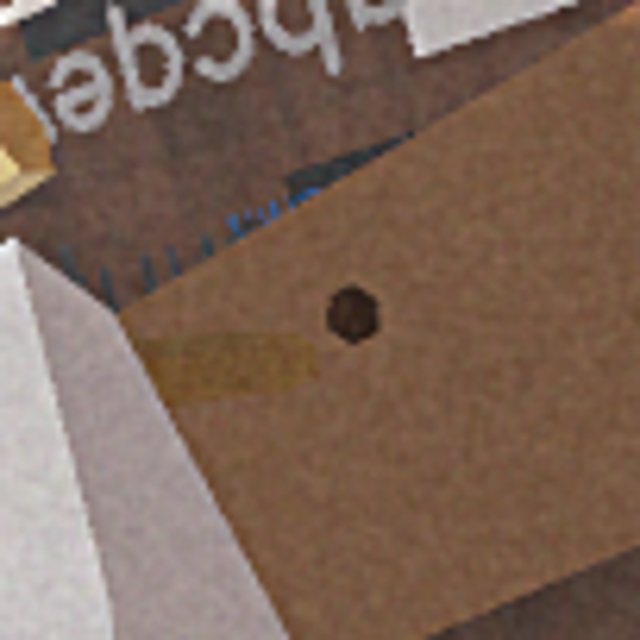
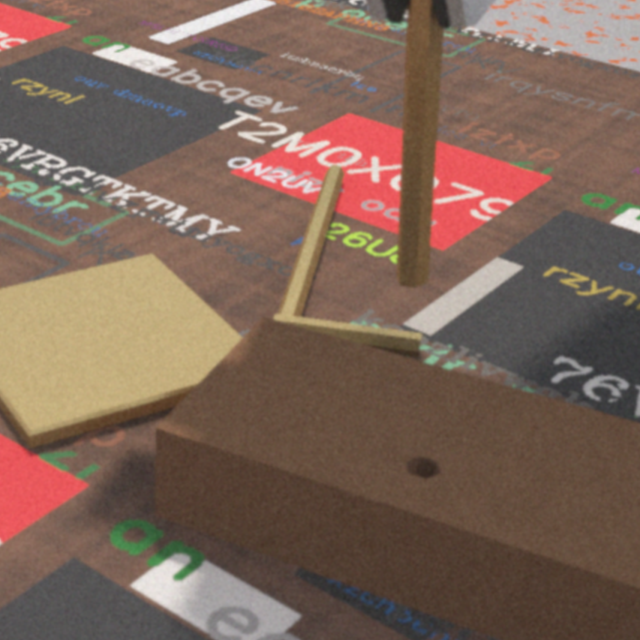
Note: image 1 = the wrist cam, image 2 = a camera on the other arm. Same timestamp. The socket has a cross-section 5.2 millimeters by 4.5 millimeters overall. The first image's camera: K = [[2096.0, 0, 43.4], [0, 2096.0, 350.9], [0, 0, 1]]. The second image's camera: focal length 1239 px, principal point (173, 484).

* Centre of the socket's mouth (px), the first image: (352, 314)
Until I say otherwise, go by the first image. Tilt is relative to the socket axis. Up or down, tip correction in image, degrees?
Up 3.6°
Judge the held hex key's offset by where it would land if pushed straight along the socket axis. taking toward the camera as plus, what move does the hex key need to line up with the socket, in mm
-7 mm
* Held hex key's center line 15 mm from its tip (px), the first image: (192, 369)
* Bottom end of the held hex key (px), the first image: (292, 359)
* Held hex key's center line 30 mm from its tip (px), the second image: (423, 49)
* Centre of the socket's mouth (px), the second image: (422, 467)
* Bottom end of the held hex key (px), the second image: (412, 281)
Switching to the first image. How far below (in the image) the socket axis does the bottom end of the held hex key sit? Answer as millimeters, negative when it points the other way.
2
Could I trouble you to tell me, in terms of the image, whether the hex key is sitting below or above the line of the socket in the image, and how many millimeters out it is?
Below, 2 mm
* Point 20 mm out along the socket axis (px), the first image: (232, 341)
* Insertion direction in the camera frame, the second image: [-0.02, 0.79, 0.62]
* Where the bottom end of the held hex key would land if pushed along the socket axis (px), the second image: (388, 438)
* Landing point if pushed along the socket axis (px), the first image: (440, 322)
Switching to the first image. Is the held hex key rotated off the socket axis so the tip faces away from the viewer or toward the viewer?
Away
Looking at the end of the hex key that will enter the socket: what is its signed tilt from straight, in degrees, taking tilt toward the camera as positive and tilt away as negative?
-3.8°
